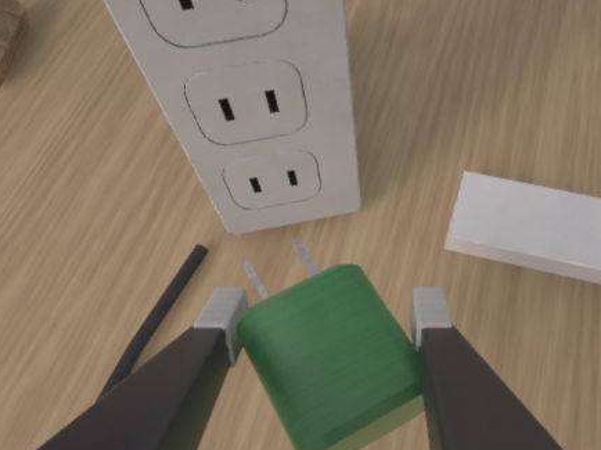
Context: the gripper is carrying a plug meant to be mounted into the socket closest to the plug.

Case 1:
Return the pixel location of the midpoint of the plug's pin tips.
[272, 255]
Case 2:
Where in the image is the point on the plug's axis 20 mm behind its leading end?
[309, 320]
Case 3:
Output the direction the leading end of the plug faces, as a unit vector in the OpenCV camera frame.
[-0.50, -0.78, 0.37]
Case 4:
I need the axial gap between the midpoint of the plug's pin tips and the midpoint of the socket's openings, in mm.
48.7
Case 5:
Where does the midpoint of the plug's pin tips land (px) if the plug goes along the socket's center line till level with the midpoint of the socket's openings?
[250, 110]
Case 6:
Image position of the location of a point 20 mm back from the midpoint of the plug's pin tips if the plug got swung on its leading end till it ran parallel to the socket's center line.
[283, 330]
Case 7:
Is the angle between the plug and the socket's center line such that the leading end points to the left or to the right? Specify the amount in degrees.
17.6° left
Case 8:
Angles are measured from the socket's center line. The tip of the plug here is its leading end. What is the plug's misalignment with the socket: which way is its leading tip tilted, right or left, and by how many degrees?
Left, 17.6 degrees
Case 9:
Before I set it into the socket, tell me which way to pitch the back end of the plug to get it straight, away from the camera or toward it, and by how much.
Away from the camera by 3.4°
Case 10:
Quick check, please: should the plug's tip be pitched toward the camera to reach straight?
Yes
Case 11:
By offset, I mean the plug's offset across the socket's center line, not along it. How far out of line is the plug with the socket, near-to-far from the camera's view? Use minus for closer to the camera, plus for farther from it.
+1.7 mm
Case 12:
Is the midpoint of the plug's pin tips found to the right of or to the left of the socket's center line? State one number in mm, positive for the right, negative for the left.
0.0
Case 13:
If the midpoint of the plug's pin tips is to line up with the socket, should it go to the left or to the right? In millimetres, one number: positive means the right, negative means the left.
0.0
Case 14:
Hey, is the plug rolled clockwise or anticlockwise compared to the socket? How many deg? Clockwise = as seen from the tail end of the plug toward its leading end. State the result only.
1.6° clockwise
